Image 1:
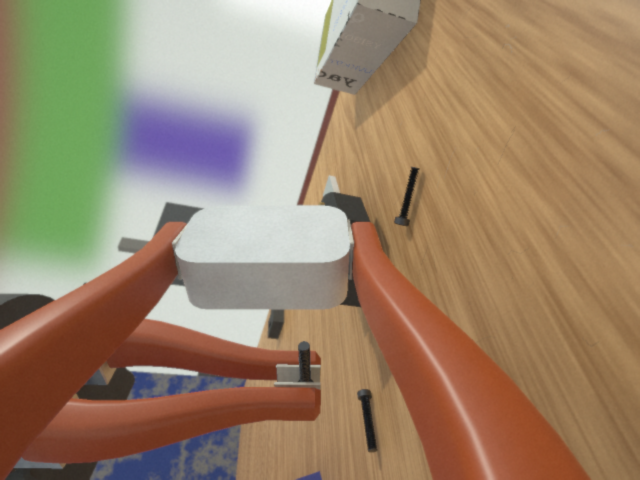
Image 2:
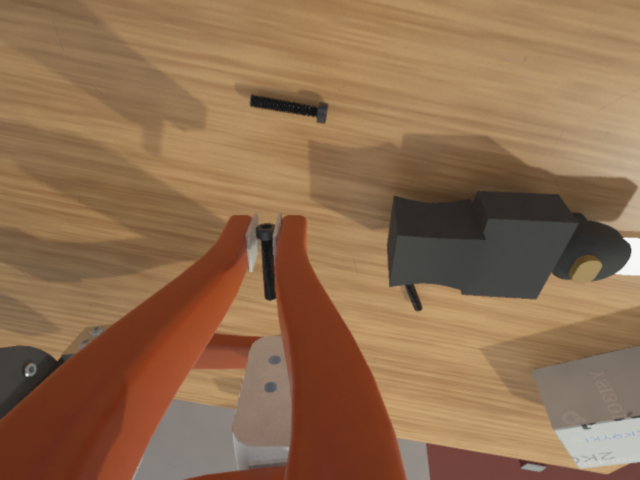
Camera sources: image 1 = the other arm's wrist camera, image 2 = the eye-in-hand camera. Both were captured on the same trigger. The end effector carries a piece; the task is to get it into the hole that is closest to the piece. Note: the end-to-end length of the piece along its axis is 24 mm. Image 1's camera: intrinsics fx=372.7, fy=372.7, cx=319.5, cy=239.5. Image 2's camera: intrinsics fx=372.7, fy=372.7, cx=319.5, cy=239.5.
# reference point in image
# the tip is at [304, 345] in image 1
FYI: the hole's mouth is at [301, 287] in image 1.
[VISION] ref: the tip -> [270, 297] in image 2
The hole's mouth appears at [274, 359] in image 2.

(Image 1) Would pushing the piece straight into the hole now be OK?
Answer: Yes. It's lined up and straight, so slide it straight in.

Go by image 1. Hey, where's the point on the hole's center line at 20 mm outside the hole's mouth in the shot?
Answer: [303, 334]

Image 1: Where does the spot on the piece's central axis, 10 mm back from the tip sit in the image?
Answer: [304, 365]

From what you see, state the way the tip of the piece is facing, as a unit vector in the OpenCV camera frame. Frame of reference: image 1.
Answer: [0.00, -0.82, -0.57]

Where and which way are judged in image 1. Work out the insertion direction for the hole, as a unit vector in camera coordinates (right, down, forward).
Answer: [0.00, -0.82, -0.57]

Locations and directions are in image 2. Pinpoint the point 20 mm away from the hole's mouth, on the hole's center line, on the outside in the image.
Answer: [271, 311]

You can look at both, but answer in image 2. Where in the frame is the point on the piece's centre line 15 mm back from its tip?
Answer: [268, 254]

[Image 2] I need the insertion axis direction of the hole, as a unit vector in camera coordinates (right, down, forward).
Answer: [-0.01, 0.90, 0.43]

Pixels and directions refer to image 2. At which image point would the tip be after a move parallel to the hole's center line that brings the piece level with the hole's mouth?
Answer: [274, 359]

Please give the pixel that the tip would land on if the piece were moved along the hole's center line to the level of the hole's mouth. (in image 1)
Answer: [301, 287]

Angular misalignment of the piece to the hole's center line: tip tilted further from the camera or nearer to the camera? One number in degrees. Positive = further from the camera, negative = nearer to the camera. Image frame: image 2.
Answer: 0
